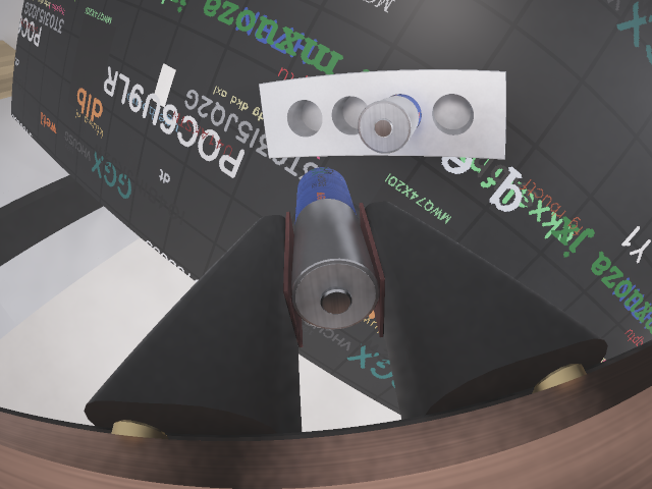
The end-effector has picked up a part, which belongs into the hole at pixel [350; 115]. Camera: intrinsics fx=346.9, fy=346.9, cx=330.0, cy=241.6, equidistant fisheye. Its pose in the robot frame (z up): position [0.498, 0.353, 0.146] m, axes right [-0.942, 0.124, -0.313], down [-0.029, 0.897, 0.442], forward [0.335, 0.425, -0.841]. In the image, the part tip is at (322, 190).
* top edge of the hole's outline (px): (351, 96)
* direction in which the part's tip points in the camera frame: [-0.06, -0.47, 0.88]
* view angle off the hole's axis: 16.4 degrees
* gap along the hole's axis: 36 mm
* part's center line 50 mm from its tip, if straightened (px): (224, 285)
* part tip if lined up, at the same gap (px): (316, 130)
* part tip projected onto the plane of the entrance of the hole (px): (353, 161)
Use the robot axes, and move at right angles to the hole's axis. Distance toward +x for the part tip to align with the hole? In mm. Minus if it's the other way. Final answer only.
-1
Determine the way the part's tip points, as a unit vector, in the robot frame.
[0.37, -0.06, -0.93]
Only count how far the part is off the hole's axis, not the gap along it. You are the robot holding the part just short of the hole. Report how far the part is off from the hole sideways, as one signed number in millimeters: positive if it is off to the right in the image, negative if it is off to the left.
+2 mm
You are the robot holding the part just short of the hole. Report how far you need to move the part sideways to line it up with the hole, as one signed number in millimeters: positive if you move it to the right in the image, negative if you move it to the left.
-2 mm
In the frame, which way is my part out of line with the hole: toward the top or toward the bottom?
bottom
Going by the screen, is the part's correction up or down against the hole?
The correction is up on the screen.
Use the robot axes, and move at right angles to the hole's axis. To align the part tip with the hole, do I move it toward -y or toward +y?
-y
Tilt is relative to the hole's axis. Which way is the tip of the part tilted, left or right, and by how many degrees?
Left, 21.9 degrees
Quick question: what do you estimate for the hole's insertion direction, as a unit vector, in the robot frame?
[0.00, 0.00, -1.00]
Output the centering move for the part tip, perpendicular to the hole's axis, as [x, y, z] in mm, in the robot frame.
[-0.8, -17.5, 0.0]
